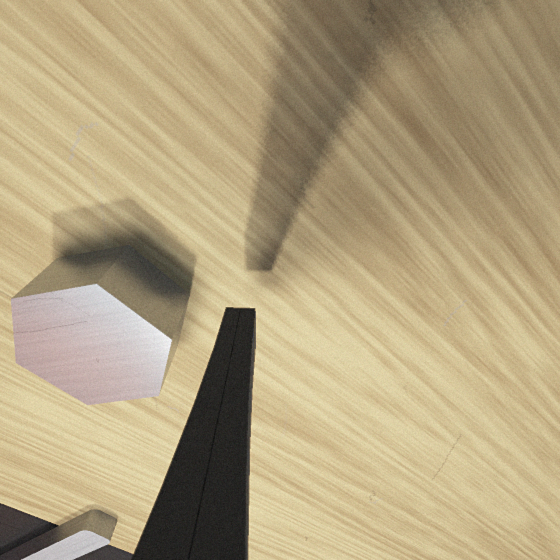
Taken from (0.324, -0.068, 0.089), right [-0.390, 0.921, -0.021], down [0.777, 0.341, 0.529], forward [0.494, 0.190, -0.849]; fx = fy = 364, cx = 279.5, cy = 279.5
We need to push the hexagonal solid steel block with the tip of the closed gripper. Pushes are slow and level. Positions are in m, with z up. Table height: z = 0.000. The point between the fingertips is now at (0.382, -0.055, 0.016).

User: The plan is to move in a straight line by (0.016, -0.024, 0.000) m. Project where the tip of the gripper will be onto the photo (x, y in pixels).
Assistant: (136, 335)

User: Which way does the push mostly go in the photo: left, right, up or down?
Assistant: left

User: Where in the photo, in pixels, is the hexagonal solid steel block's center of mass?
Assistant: (107, 327)

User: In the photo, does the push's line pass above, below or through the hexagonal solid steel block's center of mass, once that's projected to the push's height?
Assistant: Through it

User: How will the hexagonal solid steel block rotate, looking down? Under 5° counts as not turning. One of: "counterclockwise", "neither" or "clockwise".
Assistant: neither
